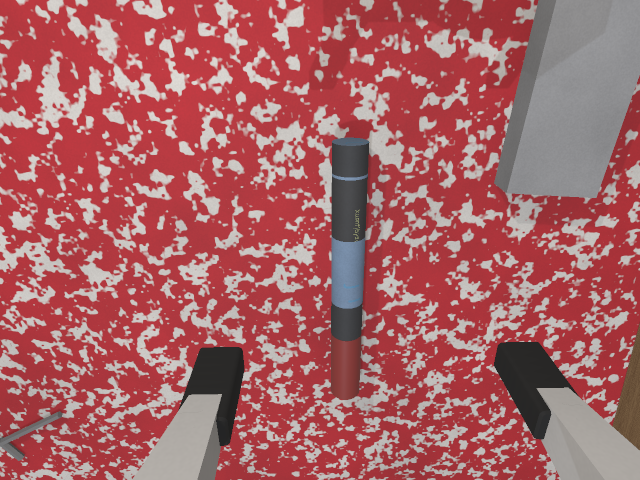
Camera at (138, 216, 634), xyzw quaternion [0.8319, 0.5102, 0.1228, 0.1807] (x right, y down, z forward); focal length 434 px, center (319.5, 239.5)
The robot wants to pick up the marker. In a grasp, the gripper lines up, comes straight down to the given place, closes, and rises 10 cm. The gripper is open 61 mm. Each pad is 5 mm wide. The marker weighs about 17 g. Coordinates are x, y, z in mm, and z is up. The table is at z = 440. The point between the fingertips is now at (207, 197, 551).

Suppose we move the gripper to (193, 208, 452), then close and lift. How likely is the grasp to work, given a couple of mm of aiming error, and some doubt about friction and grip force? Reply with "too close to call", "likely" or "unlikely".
too close to call
